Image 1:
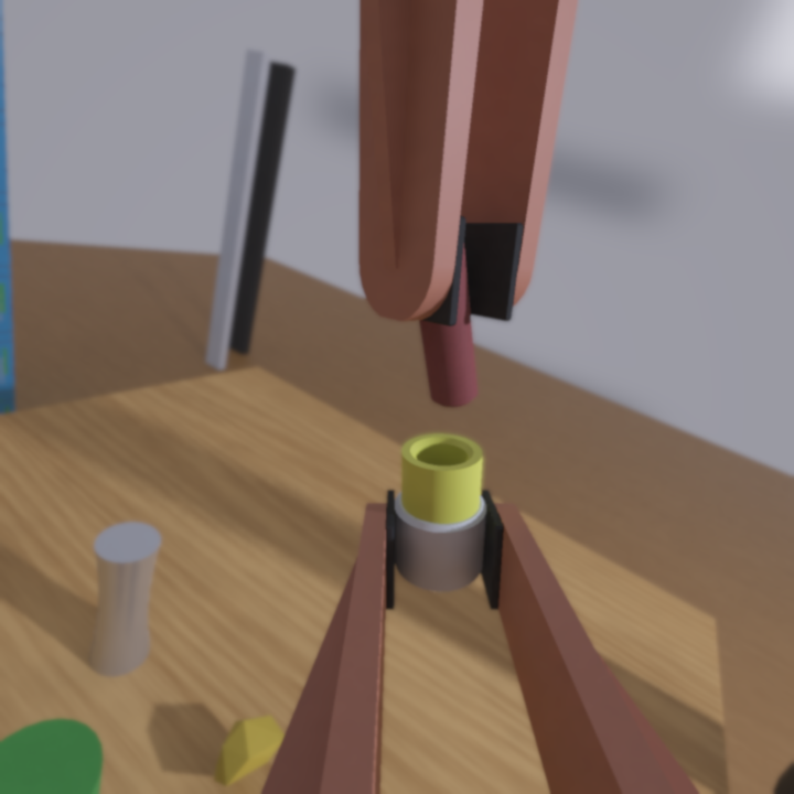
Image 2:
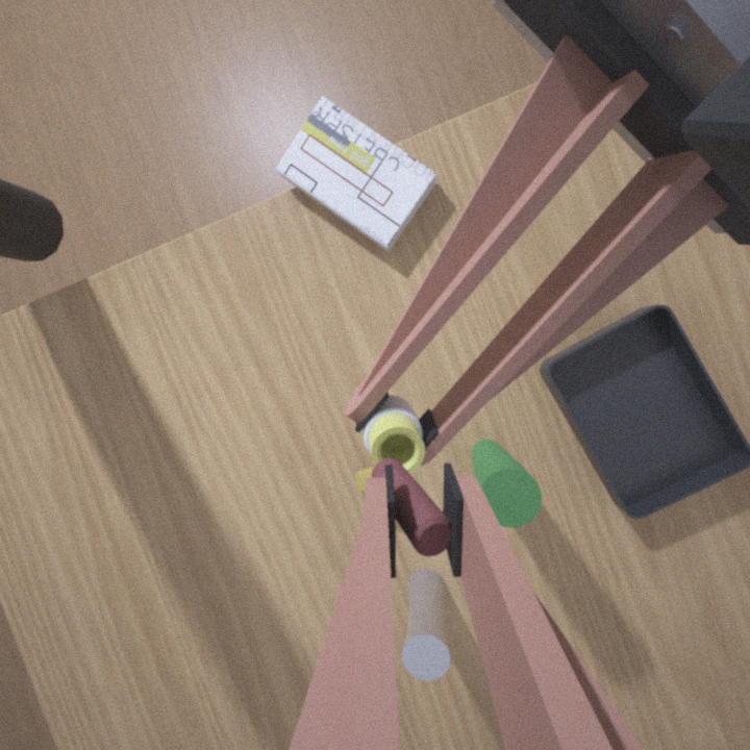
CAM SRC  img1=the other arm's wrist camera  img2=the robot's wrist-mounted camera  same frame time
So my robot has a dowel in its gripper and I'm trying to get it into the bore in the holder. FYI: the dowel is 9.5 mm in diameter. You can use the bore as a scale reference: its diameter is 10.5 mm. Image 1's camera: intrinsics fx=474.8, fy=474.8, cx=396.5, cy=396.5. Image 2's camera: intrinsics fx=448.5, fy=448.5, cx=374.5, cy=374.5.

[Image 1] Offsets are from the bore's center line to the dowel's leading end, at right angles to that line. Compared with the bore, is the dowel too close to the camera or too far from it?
Too far

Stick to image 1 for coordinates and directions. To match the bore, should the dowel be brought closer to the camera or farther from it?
Closer

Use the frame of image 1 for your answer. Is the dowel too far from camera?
Yes

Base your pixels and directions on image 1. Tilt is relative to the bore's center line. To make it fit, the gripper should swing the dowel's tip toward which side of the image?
Left

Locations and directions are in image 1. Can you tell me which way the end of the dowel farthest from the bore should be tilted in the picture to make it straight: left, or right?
Right

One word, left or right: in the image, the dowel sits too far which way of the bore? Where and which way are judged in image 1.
right

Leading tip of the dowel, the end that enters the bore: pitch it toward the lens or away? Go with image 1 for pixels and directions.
Toward the lens

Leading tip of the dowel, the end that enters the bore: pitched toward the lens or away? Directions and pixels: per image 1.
Away
